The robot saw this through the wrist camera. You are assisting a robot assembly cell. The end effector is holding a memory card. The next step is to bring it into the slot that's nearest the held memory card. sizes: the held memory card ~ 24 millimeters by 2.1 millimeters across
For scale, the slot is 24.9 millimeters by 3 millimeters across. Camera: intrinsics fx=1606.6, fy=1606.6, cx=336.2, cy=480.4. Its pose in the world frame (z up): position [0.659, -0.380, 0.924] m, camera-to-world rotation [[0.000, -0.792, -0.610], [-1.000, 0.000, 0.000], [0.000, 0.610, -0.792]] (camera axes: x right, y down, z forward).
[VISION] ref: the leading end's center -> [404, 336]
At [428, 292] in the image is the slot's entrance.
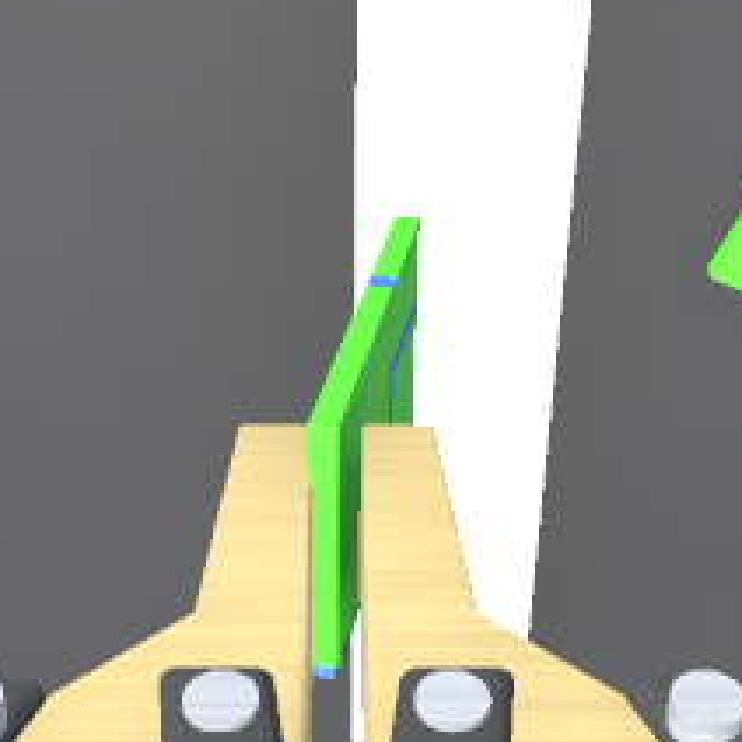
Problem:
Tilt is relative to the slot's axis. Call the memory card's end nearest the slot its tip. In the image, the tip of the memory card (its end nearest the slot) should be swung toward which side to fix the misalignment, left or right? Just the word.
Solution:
left
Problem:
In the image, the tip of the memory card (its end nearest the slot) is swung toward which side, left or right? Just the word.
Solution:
right
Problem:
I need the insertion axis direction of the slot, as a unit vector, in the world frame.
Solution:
[0.00, 0.00, -1.00]
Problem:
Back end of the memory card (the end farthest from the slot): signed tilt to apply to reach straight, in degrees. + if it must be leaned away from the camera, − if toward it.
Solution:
2°
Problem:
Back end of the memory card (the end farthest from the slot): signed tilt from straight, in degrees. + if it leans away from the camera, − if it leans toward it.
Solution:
-2°
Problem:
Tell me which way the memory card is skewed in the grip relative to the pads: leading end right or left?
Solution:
Right
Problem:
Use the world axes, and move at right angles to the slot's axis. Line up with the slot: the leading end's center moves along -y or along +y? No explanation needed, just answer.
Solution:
-y
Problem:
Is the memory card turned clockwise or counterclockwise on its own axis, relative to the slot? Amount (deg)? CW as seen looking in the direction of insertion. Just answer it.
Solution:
0 deg
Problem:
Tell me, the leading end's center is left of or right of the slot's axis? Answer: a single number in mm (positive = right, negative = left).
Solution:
-2.5
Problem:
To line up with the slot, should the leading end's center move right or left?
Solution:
Right
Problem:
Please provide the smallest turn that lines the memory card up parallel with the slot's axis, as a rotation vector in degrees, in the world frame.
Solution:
[13, -1, 0]
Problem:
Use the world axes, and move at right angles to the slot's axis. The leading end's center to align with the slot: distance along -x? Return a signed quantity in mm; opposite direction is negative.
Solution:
0.0
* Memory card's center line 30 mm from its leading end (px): [329, 544]
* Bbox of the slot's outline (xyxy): [409, 169, 450, 402]
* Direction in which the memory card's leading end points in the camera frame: [0.22, -0.59, 0.78]
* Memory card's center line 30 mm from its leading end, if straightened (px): [417, 553]
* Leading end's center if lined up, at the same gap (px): [432, 336]
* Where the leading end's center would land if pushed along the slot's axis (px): [401, 292]
